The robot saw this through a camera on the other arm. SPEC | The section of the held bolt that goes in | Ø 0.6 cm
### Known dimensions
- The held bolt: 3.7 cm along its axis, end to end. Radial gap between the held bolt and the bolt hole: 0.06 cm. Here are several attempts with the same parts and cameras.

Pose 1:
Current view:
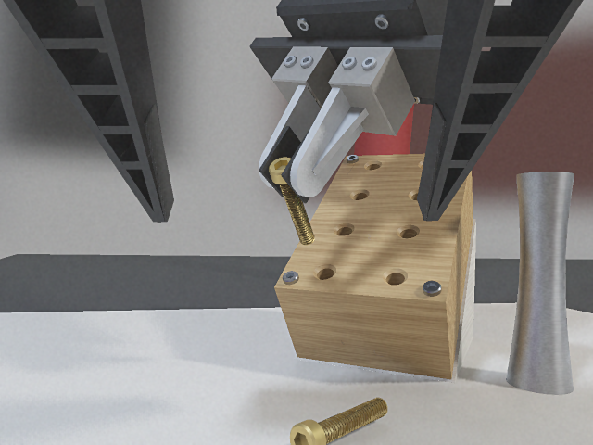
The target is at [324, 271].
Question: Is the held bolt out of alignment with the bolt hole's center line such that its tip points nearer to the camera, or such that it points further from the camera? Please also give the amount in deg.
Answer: Further, 10°

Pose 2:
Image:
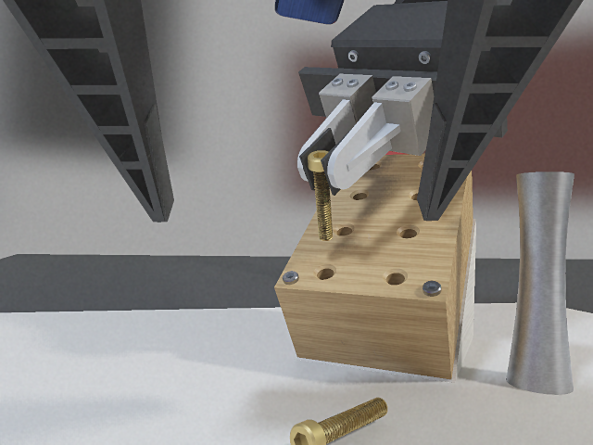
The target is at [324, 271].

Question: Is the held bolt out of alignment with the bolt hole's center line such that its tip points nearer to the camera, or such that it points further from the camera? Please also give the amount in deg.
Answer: 0°

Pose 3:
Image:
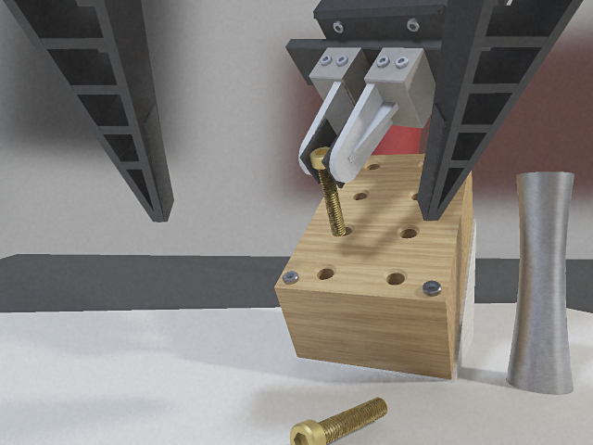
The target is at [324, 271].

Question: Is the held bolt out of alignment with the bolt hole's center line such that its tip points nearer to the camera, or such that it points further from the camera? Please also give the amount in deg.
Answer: 0°

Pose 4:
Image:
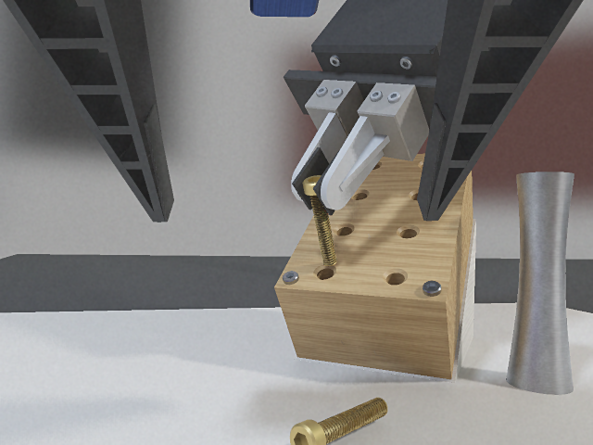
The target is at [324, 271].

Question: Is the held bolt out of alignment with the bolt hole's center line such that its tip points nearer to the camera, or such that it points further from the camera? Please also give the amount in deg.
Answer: Nearer, 8°
